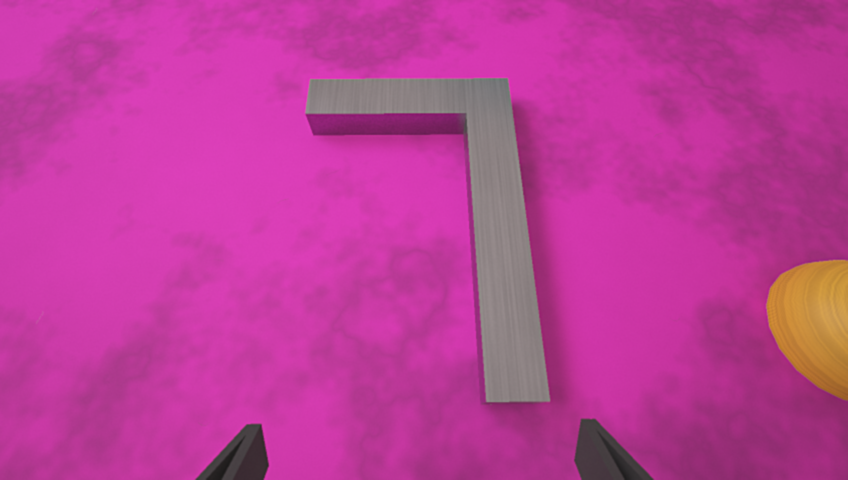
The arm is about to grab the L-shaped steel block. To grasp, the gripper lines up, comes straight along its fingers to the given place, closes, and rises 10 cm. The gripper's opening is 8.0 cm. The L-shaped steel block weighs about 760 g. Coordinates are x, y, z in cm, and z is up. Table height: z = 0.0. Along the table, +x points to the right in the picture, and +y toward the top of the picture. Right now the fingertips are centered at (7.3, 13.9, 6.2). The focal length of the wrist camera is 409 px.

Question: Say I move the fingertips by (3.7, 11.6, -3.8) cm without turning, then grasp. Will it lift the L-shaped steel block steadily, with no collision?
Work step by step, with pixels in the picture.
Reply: Open fingertips: (415, 160) and (588, 158)
Their height above the table: 2.4 cm
Way in: clear.
Between the pads: nothing. They close 0.2 cm to the side of it.
Answer: No.

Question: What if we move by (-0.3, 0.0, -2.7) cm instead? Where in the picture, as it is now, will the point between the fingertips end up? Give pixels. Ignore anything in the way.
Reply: (412, 439)

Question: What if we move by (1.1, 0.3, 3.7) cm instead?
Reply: (482, 432)
